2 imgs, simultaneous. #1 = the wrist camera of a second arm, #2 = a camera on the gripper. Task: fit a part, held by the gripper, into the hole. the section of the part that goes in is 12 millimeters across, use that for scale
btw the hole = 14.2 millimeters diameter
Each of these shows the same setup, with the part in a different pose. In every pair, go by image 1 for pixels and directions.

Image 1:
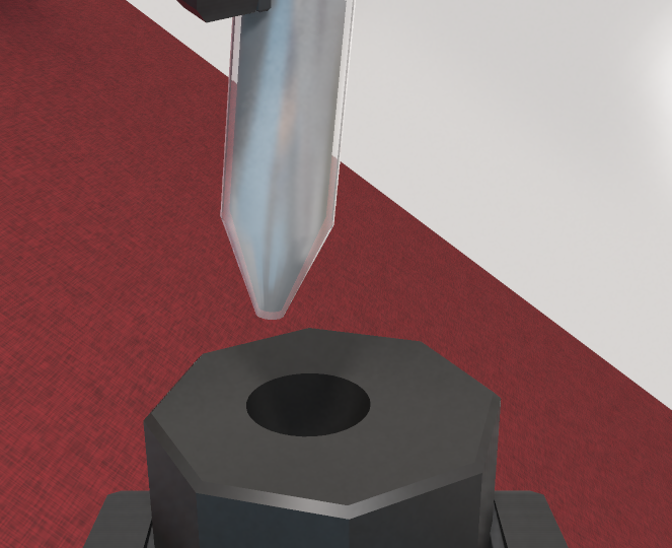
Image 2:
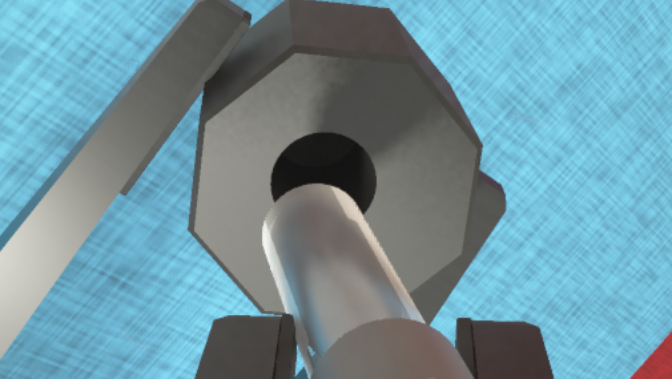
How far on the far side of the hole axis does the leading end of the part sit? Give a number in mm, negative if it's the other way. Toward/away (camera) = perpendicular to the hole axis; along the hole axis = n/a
0
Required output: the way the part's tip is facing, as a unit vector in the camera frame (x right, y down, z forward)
[-0.09, 0.95, 0.31]

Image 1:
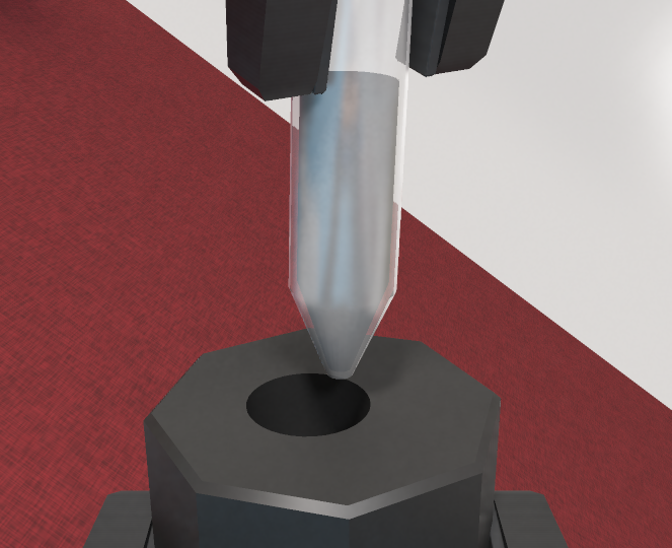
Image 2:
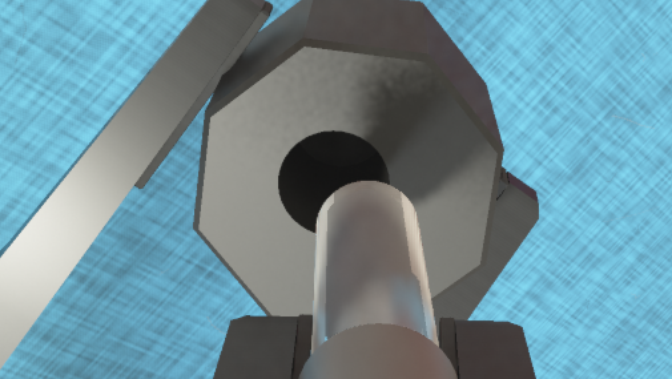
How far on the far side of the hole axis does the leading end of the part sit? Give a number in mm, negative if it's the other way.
2
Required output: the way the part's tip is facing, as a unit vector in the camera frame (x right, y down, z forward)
[-0.02, 0.93, 0.36]

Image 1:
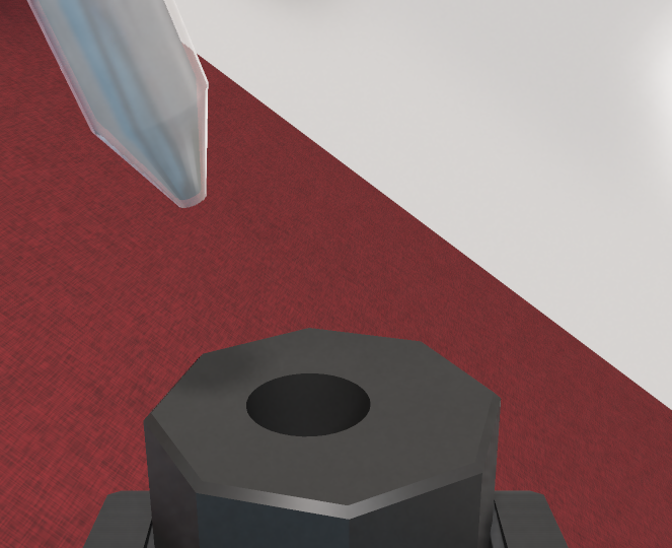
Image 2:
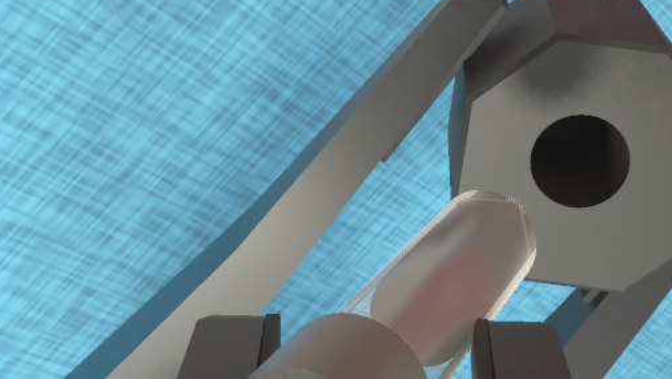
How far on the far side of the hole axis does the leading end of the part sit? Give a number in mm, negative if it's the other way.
-3
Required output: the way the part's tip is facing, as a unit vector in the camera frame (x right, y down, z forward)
[0.31, 0.81, 0.50]

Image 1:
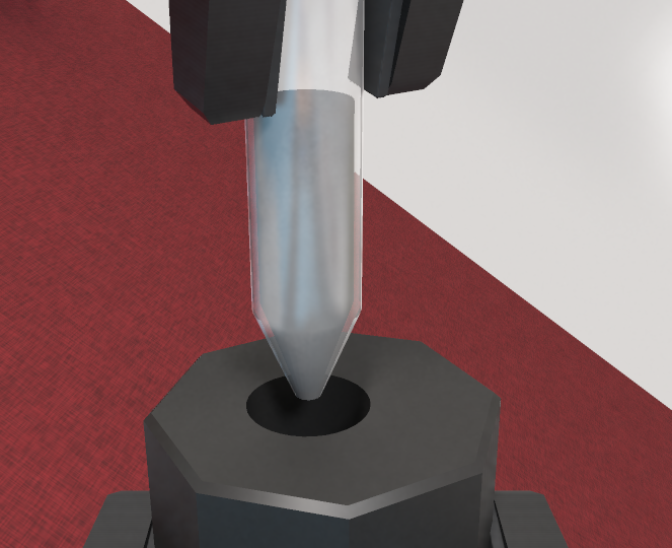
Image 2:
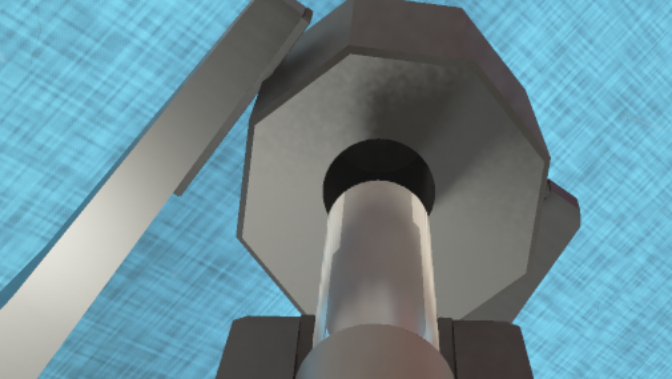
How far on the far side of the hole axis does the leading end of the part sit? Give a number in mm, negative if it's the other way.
0
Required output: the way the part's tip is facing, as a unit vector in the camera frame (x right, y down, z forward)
[0.01, 0.92, 0.38]

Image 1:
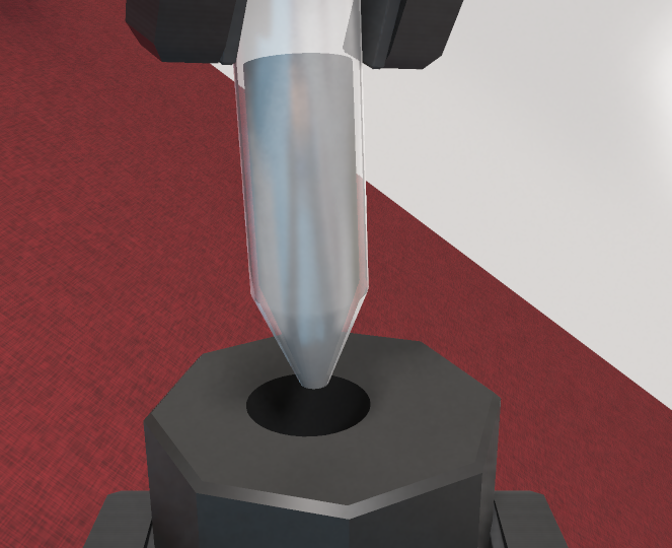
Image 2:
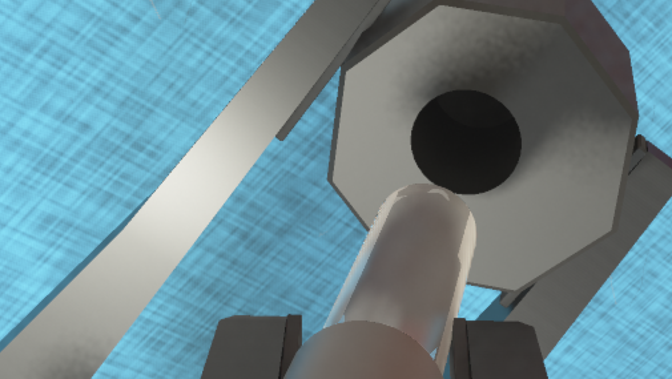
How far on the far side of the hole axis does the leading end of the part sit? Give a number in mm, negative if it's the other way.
-6
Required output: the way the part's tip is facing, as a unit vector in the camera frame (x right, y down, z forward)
[0.04, 0.93, 0.37]

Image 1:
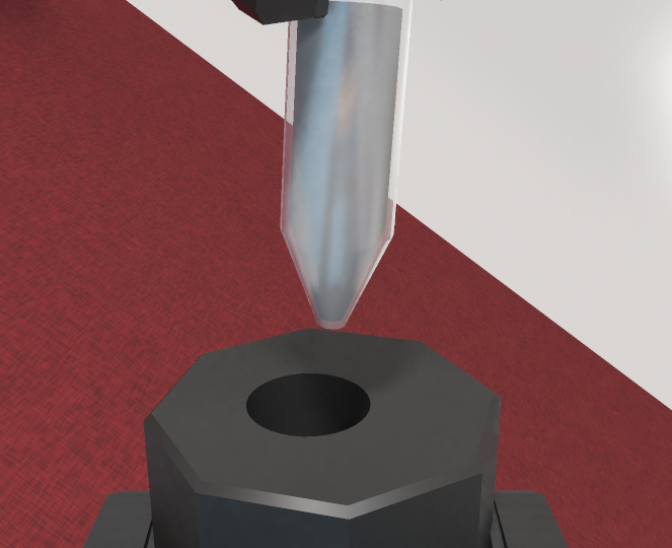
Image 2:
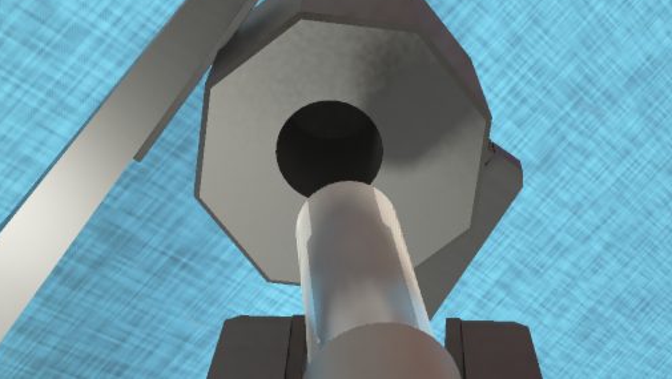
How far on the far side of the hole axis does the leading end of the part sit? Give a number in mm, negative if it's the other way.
-1
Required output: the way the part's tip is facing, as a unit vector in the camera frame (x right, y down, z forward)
[-0.05, 0.94, 0.34]
